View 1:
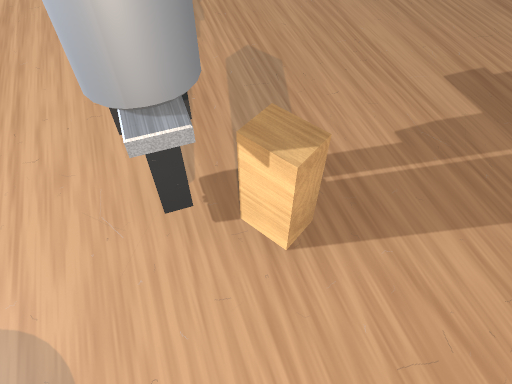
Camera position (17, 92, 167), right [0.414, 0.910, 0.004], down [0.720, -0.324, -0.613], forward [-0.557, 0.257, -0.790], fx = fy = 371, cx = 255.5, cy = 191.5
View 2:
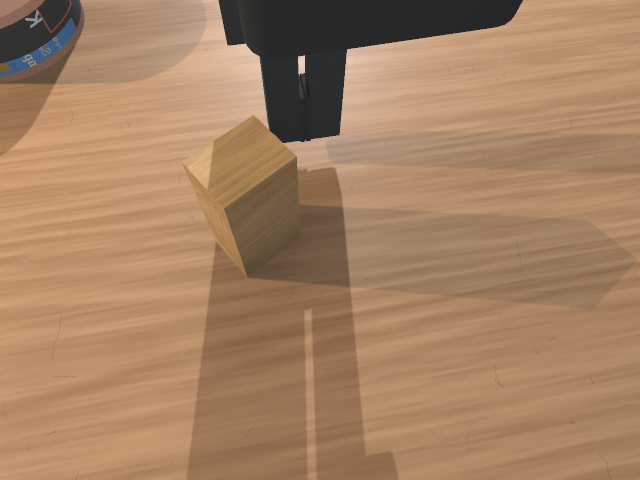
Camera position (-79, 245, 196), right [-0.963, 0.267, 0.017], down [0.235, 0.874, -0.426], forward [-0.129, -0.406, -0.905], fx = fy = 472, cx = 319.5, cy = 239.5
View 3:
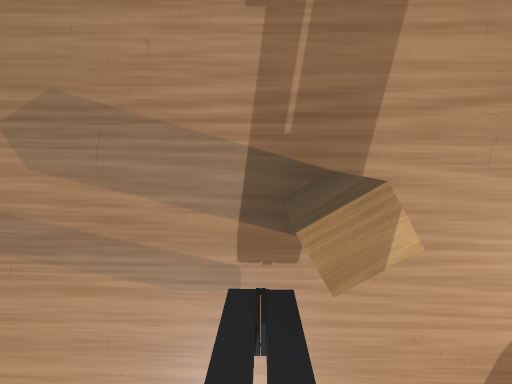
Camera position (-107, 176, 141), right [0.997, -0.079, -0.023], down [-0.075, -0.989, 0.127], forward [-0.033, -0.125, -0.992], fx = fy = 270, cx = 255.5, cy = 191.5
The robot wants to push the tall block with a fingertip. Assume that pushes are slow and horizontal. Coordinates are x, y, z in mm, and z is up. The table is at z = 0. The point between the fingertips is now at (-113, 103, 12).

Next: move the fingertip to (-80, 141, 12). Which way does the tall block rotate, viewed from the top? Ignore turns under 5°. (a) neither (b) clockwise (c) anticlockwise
c

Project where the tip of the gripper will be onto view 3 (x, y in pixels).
(322, 223)

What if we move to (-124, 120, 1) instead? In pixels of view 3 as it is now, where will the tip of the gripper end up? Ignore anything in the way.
(238, 263)

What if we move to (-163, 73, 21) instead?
(166, 373)

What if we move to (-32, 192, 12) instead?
(422, 107)
